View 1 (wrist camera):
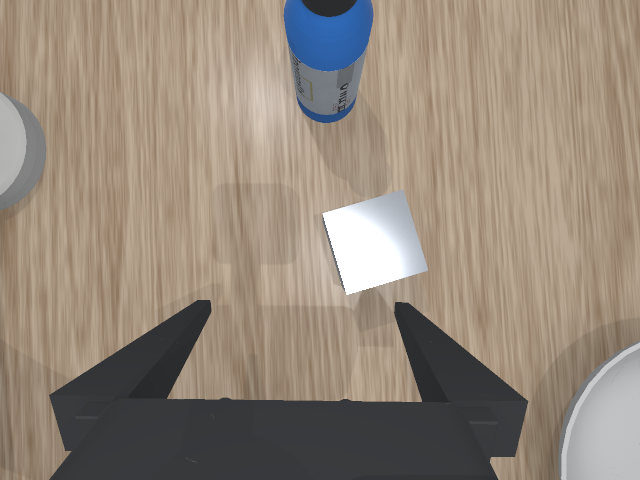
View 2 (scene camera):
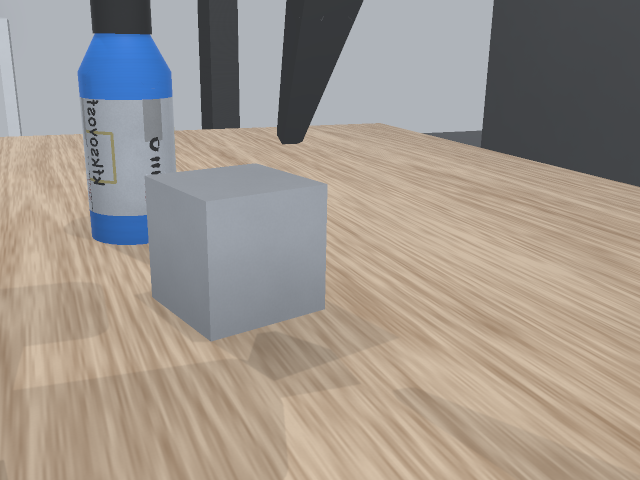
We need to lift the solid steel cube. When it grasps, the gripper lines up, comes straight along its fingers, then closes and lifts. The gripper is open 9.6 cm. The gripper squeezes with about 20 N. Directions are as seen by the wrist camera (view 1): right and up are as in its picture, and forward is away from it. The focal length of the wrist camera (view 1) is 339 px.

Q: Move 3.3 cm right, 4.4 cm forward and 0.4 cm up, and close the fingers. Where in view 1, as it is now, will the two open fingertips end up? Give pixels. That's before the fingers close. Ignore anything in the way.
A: (283, 286) and (430, 287)

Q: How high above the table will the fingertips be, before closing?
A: 2.5 cm

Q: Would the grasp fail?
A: Yes

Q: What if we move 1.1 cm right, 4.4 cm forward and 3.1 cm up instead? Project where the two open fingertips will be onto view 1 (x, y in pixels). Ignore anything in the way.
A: (248, 245) and (396, 247)

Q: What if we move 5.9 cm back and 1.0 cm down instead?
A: (156, 367) and (432, 370)
